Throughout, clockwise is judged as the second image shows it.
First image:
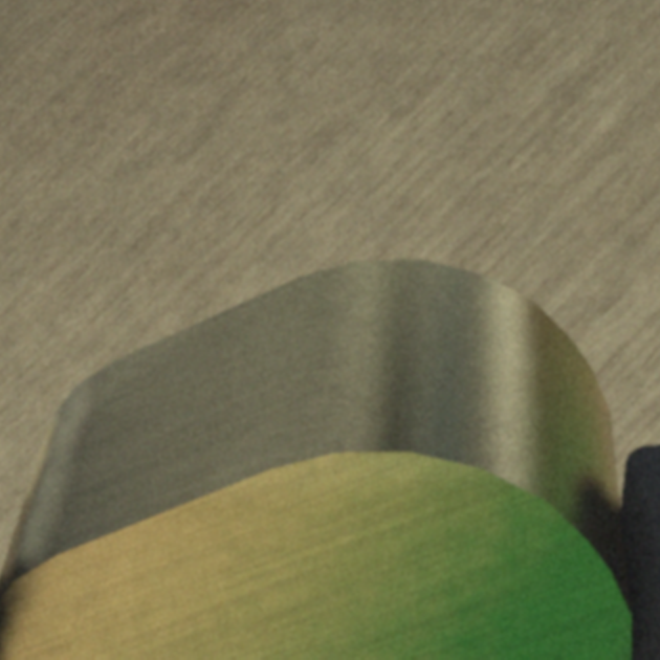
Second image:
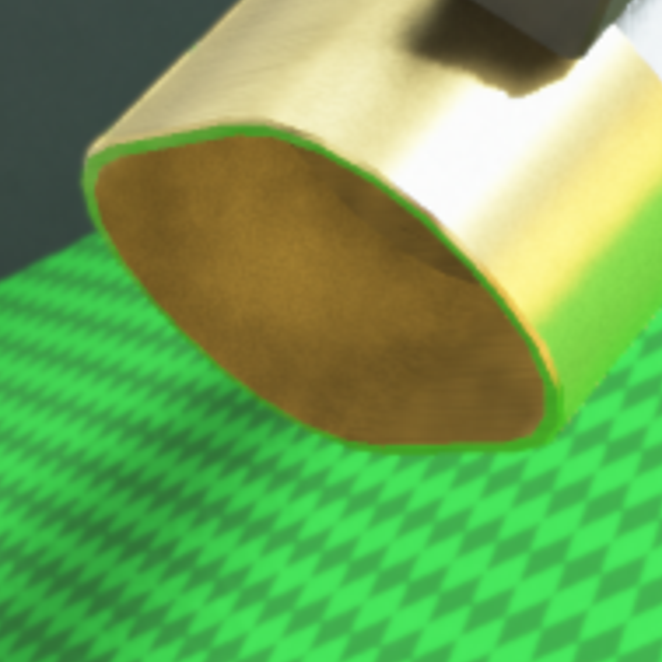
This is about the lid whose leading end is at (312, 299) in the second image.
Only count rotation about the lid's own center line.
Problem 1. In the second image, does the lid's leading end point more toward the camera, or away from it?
Toward
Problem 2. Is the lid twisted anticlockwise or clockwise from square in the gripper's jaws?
Clockwise
